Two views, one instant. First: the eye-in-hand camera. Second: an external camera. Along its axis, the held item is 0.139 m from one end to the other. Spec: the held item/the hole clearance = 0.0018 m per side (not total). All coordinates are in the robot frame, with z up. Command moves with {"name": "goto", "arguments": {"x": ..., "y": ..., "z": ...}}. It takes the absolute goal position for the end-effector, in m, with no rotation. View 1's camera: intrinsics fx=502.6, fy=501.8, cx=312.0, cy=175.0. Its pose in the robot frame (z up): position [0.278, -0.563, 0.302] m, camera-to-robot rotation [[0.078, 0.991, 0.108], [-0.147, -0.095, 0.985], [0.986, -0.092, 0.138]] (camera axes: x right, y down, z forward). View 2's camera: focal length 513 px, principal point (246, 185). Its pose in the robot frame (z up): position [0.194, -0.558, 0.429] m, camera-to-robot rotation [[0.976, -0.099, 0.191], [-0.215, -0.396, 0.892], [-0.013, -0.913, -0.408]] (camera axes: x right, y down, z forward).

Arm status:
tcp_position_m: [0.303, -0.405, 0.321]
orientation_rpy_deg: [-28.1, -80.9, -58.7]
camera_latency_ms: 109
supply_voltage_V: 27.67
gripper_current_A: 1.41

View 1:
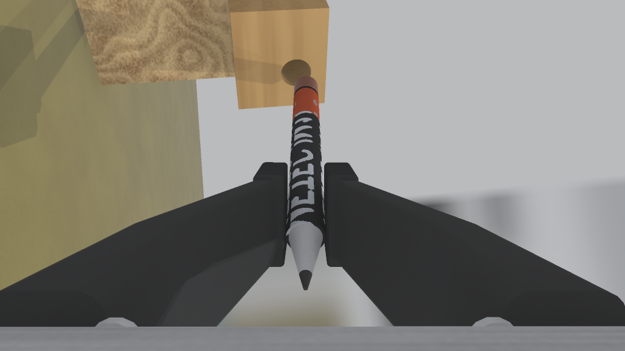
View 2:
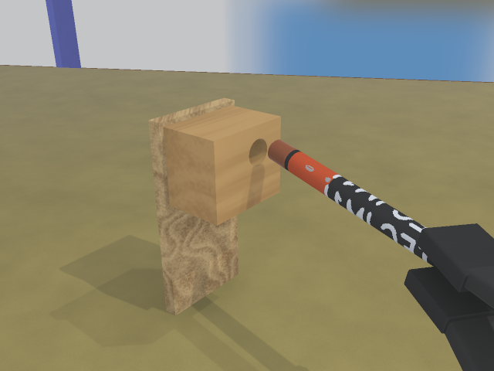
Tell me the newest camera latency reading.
109 ms

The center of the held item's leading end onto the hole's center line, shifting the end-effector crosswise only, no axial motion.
{"name": "goto", "arguments": {"x": 0.301, "y": -0.406, "z": 0.317}}
